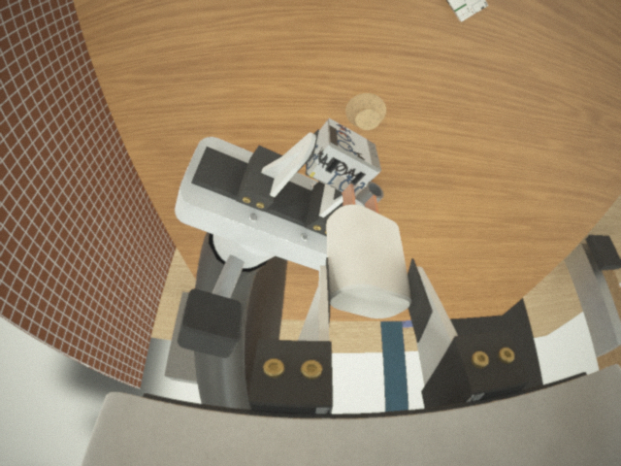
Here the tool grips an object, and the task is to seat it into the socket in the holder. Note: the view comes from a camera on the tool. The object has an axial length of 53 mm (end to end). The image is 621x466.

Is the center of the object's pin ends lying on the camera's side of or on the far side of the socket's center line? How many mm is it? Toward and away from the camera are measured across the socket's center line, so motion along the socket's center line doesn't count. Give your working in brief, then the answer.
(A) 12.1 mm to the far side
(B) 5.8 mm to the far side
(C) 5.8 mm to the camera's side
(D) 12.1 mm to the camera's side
Tip at x=359, y=193, socket at x=345, y=172
Gap along the axis ≈ 1.3 mm
Pushed straight in, it lands at x=358, y=191
Its miss has a component of 20.7 px away from the camera
Scale that way ≈ 1.71 px/mm
Offset = 20.7 / 1.71 = 12.1 mm
=> A

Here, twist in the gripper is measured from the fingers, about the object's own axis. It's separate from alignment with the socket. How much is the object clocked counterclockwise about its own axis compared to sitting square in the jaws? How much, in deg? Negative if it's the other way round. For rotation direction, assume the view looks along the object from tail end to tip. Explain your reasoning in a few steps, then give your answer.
Across its tip, its midline runs from x=346, y=187 to x=371, y=200
Square in the fingers, that would run from x=343, y=193 to x=374, y=194
So it's rolled about 31° clockwise
=> -31

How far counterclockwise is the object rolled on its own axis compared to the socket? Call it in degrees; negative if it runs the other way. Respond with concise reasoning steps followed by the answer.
Across its tip, its midline runs from x=346, y=187 to x=371, y=200
Matched to the socket, that would run from x=346, y=187 to x=371, y=200
So it's rolled about 0°
=> 0

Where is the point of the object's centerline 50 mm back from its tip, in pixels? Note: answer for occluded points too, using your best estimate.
x=370, y=296

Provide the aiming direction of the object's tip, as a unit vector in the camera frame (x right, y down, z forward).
[0.03, -0.78, 0.62]
